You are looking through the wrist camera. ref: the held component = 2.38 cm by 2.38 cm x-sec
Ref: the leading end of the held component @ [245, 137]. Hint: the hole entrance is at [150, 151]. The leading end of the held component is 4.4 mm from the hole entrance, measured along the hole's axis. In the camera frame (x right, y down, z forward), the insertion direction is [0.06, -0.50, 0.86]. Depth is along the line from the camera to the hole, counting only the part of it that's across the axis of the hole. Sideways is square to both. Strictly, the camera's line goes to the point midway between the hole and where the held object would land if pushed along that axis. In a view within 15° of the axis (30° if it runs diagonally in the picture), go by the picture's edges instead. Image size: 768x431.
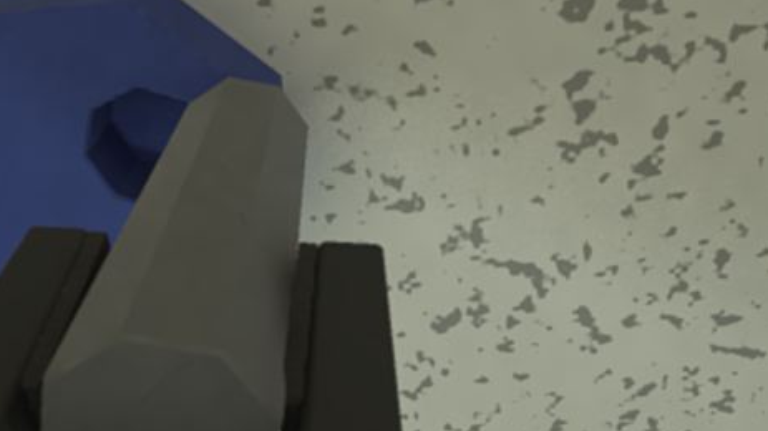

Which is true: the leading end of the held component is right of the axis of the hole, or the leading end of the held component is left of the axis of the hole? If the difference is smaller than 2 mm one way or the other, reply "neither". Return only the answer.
right

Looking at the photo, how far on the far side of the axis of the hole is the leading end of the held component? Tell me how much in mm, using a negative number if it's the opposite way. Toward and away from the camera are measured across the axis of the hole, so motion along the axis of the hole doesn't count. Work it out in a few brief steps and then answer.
Tip at [245, 137], hole at [150, 151]
Gap along the axis ≈ 4.4 mm
Pushed straight in, it lands at [248, 127]
Its miss has a component of 61.0 px towards the camera
Scale that way ≈ 4.23 px/mm
Offset = 61.0 / 4.23 = 14.4 mm
=> -14.4

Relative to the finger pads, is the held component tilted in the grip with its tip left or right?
left

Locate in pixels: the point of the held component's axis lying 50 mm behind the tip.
[207, 269]

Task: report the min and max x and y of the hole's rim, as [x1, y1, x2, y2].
[86, 90, 215, 207]

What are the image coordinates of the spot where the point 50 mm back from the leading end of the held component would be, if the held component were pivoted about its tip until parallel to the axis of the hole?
[196, 290]
